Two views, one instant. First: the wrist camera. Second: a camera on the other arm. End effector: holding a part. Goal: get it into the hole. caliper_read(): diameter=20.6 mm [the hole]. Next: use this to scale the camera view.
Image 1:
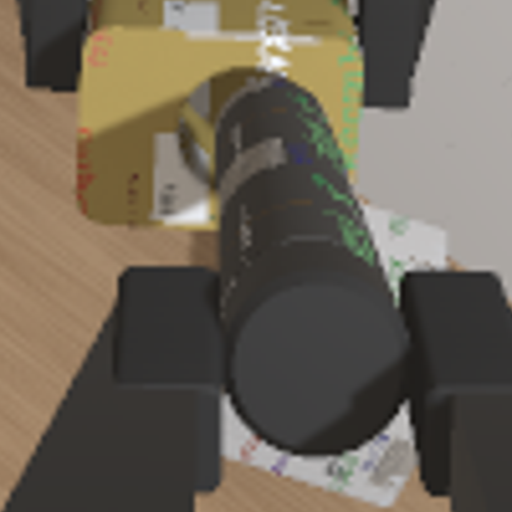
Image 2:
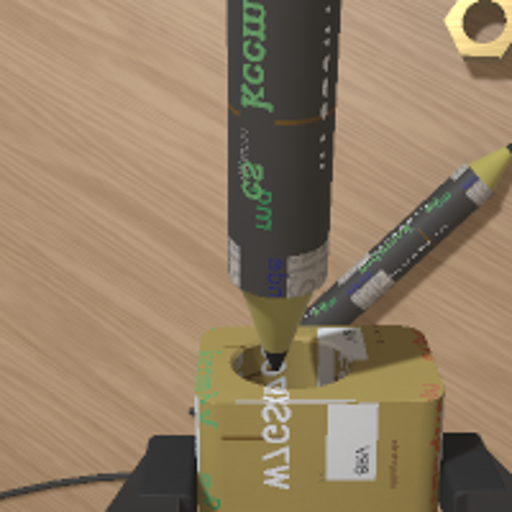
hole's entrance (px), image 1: x=246, y=135
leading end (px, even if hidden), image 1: x=268, y=114
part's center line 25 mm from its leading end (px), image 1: x=273, y=143
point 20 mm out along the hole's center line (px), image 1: x=249, y=186
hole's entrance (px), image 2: x=292, y=361
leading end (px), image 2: x=275, y=368
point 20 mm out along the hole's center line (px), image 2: x=292, y=253
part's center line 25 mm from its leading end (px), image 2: x=278, y=242
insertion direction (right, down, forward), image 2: [0.00, 0.94, 0.34]
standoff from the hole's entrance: 0.3 mm
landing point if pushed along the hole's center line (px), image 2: x=275, y=369
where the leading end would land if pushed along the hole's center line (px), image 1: x=268, y=114
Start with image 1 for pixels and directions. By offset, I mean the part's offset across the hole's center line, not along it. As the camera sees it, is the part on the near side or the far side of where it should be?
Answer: the near side
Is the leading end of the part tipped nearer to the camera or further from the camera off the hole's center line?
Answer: further
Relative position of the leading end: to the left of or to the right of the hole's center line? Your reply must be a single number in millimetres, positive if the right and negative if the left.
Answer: 3.4
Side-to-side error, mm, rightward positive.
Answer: 3.4 mm
